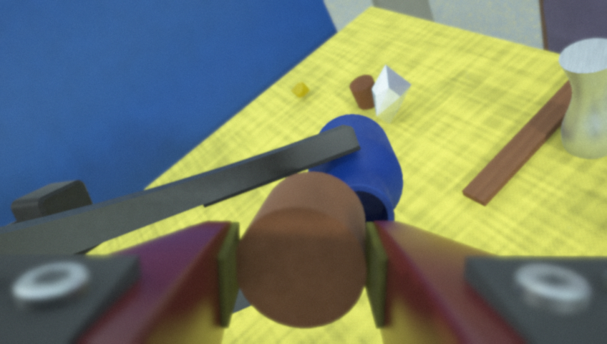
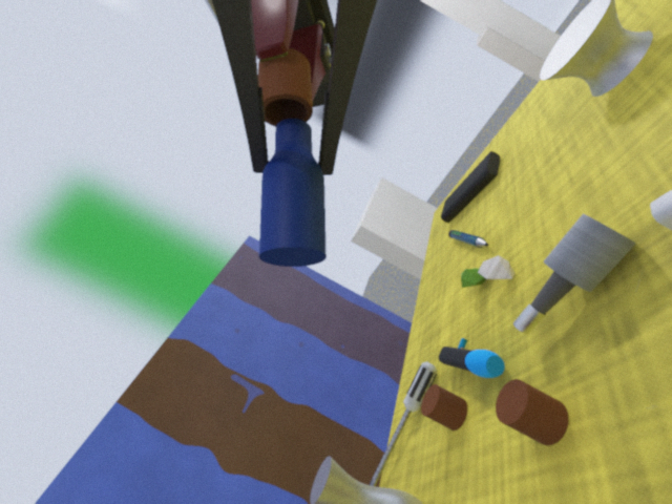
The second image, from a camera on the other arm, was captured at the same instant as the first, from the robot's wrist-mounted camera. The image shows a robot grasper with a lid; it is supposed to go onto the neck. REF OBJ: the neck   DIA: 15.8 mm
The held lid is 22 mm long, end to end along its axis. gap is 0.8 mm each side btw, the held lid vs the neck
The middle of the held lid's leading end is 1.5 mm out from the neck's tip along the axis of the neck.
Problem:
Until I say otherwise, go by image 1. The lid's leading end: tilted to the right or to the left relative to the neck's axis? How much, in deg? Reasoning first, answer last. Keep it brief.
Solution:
Leading end at [312, 221]
20 mm back along its center line: [301, 264]
If it were straight, that would be at [305, 267]
The difference has a component of 5.0 px to the left
At about 5.83 px/mm, that's 5.0 / 5.83 = 0.9 mm
Its tail end leans asin(0.9 / 20) = 3° that way, so its leading end points to the right
=> 3° right
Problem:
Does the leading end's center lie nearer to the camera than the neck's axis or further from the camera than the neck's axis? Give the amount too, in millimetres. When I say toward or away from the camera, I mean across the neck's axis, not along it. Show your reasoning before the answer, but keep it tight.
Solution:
Image 1: leading end at [312, 221], neck at [357, 219]
Image 2: leading end at [286, 112], neck at [293, 129]
Let g be the gap along the axis, d the offset away from image 1's camera, and s the offset to the right in image 1
s ≈ -9.6 mm
In image 1 it looks -0.3 mm out along the axis: 0.39 g + 0.91 d + 0.12 s = -0.3
In image 2 it looks 6.6 mm out along the axis: 0.81 g + 0.21 d - 0.55 s = 6.6
Solving: g = 1.6 mm, d = 0.3 mm
=> 0.3 mm further
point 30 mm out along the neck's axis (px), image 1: [365, 297]
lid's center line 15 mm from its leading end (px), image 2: [284, 82]
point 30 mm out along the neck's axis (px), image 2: [294, 74]
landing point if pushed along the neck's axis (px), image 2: [286, 115]
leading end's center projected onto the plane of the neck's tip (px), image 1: [313, 218]
